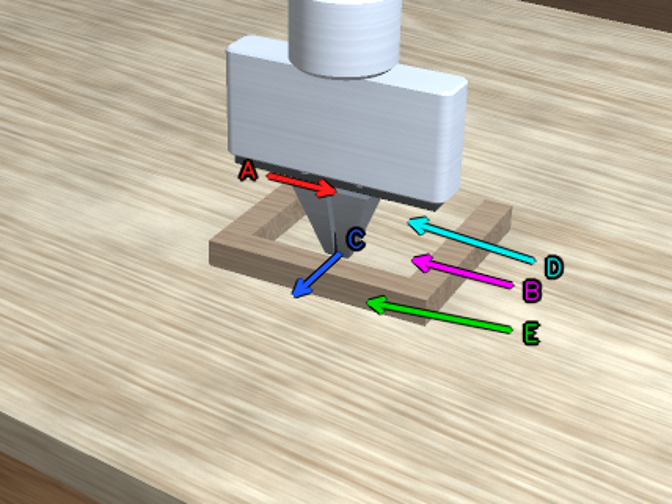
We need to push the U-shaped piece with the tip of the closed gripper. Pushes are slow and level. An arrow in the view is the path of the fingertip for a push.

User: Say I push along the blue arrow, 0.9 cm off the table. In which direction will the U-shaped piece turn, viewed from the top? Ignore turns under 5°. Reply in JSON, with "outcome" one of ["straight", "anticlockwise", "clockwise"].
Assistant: {"outcome": "straight"}
